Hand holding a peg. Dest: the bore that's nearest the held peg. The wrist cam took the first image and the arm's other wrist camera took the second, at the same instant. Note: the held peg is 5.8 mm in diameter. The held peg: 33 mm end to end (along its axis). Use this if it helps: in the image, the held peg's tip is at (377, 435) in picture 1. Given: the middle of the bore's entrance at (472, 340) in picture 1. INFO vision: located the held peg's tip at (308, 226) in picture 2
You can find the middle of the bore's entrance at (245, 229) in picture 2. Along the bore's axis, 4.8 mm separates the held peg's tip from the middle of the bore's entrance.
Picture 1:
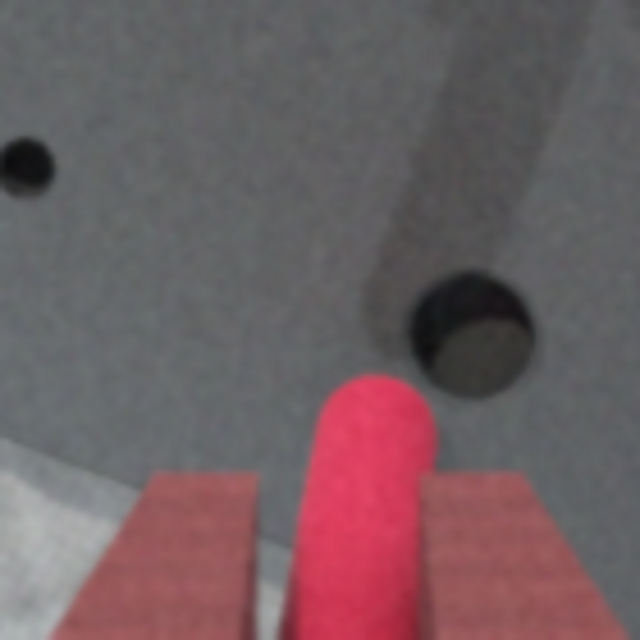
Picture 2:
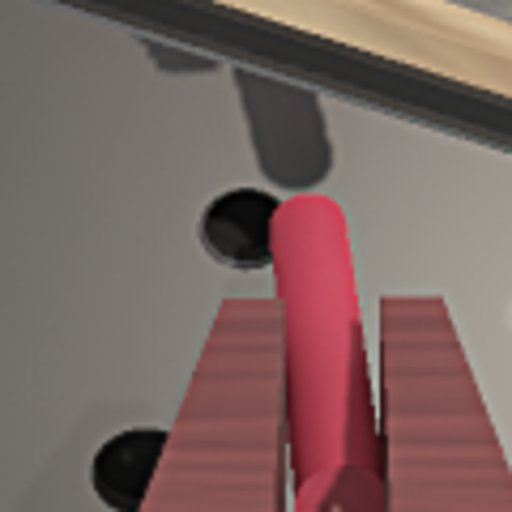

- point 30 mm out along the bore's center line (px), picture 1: (505, 638)
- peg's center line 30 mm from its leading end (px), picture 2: (337, 470)
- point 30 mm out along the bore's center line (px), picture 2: (238, 465)
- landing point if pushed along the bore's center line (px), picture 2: (307, 195)
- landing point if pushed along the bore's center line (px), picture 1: (377, 397)
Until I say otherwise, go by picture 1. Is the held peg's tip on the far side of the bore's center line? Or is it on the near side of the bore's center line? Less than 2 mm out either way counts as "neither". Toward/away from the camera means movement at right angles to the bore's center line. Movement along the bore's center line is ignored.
far side
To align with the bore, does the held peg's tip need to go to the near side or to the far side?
near side
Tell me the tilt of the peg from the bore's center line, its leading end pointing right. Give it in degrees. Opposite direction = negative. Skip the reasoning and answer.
+3
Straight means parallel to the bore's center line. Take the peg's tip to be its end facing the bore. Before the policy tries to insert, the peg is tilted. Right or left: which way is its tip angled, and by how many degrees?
Right, 3 degrees
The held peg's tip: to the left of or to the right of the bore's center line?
left
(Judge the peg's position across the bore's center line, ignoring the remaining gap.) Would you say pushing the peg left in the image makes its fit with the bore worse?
Yes
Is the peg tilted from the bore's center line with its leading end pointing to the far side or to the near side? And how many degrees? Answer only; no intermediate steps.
0 deg
